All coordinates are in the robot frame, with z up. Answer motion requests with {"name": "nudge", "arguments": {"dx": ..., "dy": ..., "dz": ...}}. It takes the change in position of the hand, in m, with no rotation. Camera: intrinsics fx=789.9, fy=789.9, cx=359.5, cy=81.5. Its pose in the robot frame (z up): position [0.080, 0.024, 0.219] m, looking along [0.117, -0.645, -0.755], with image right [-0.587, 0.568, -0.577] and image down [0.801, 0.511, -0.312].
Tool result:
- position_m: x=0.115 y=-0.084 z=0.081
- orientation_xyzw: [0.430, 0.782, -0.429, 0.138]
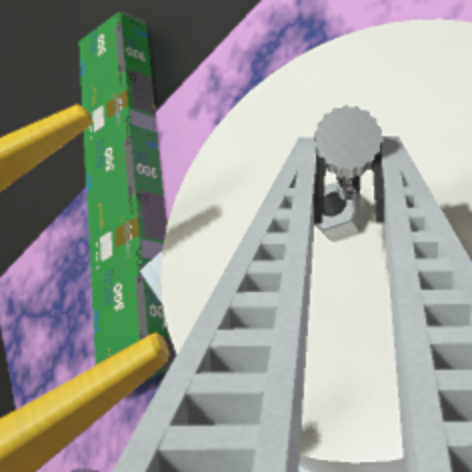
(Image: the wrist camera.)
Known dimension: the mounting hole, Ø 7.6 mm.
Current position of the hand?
x=0.115 y=-0.084 z=0.081
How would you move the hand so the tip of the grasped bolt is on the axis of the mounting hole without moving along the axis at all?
{"name": "nudge", "arguments": {"dx": 0.005, "dy": -0.004, "dz": 0.002}}
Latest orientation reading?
[0.430, 0.782, -0.429, 0.138]
